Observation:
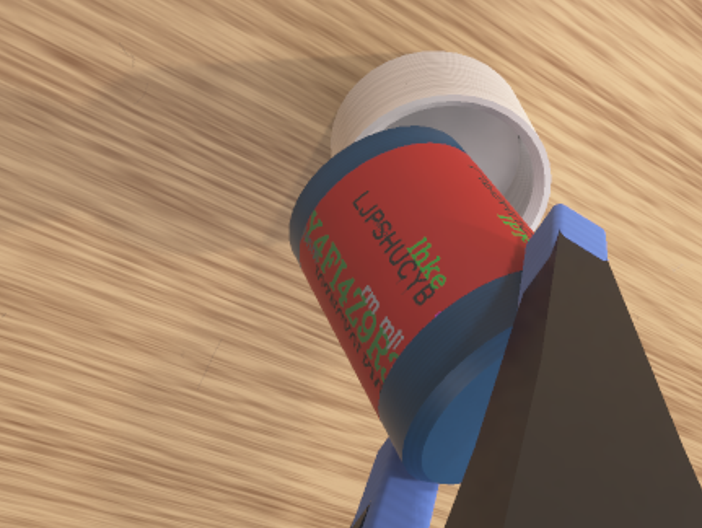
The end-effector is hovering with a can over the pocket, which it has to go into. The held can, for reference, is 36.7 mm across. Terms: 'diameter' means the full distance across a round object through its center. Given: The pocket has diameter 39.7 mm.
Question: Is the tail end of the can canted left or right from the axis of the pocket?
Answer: Right
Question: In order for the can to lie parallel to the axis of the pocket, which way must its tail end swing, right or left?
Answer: Left
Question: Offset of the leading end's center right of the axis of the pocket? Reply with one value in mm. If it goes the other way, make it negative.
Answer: -13.0
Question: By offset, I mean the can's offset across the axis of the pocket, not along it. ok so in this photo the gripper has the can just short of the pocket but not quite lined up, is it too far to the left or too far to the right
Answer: too far to the left
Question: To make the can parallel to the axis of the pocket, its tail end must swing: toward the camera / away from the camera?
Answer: Toward
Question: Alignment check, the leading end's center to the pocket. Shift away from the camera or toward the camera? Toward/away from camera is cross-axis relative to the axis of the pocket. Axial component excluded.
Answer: Away
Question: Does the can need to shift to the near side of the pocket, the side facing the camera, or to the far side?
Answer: far
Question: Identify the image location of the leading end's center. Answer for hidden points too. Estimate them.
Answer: [379, 199]
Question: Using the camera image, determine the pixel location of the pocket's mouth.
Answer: [445, 194]
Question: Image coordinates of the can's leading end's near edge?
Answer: [370, 135]
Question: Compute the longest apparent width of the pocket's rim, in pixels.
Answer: 188 px
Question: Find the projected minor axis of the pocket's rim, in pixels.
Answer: 157 px
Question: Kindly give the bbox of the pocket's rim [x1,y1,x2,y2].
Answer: [350, 110, 535, 271]
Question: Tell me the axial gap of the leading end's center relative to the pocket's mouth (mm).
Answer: 11.4 mm
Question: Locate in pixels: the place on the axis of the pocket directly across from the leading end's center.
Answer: [454, 224]
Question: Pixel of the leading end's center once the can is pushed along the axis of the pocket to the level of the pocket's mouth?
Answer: [375, 169]
